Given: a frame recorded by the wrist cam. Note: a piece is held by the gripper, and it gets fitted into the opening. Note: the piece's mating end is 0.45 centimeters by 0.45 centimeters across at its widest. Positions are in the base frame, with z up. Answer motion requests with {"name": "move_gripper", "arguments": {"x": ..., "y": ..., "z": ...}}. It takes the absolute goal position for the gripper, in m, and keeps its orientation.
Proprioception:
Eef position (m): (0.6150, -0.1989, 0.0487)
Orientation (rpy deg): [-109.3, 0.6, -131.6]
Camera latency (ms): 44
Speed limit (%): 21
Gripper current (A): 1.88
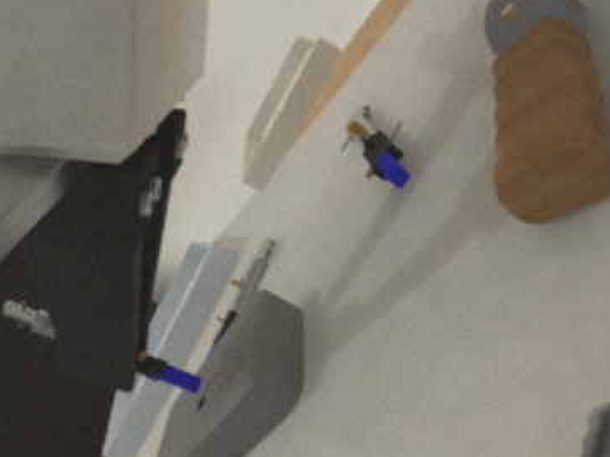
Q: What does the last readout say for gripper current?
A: 1.88 A
